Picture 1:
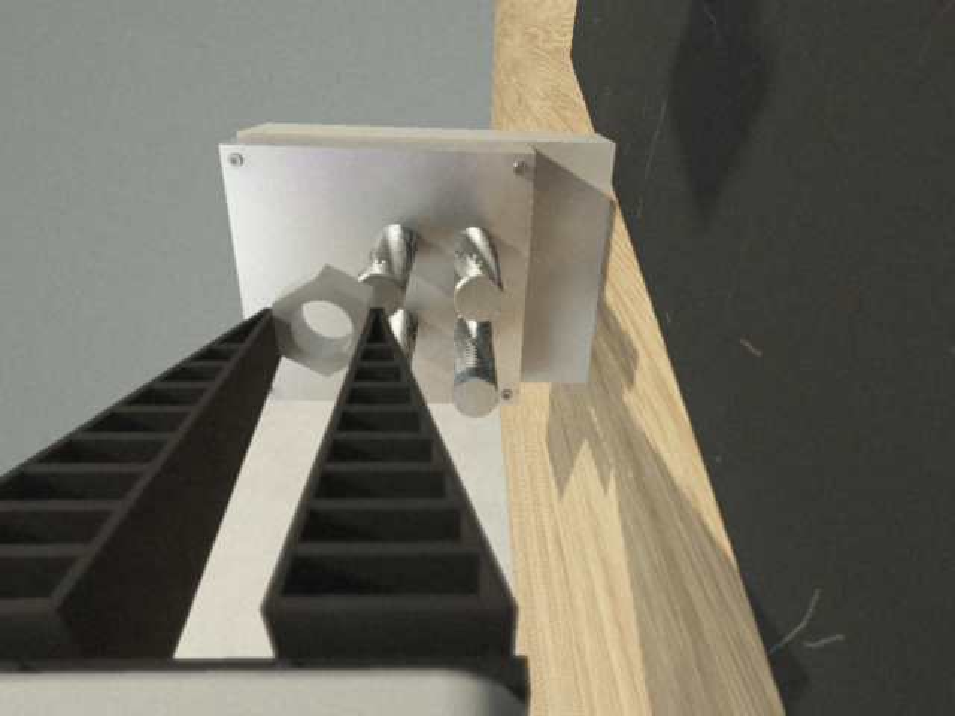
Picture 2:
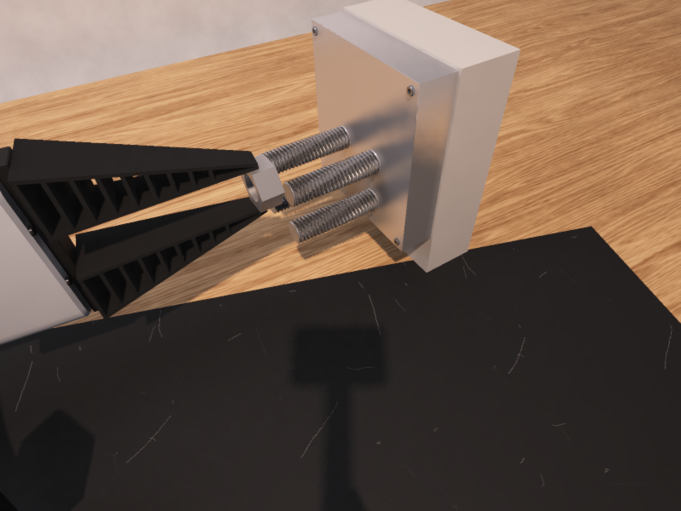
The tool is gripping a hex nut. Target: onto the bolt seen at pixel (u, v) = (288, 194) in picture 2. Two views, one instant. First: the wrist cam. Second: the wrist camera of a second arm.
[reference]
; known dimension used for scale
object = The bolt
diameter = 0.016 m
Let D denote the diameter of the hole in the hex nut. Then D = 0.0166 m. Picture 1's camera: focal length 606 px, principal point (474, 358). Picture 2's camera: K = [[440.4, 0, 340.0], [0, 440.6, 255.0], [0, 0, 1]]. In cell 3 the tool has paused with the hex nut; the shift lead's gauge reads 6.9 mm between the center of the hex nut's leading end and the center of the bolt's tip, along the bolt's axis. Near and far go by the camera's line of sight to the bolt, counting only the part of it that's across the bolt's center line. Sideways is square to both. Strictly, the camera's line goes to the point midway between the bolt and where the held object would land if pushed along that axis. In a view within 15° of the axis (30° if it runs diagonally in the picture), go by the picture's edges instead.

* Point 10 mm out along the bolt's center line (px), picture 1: (373, 309)

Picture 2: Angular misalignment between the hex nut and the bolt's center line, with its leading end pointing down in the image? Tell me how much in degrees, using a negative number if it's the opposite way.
-1

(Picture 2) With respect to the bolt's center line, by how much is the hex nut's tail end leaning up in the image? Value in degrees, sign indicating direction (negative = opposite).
-1
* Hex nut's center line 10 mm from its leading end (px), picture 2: (256, 185)
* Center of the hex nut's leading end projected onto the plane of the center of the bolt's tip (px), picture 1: (335, 303)
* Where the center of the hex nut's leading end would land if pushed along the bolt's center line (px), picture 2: (284, 175)
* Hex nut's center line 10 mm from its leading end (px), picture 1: (324, 324)

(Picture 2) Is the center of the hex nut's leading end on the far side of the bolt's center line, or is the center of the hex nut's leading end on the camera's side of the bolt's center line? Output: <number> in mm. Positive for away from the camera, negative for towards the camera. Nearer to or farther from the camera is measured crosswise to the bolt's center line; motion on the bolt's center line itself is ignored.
-6

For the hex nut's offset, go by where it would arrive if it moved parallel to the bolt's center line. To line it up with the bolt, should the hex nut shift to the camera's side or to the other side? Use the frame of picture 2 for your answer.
the other side
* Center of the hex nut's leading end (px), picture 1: (331, 311)
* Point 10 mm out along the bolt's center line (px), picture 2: (272, 200)
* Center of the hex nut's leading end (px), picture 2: (273, 179)

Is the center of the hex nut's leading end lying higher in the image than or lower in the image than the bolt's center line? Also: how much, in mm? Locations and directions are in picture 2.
Higher, 11 mm
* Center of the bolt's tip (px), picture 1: (377, 297)

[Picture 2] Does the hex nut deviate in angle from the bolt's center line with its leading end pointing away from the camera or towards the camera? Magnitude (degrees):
0°
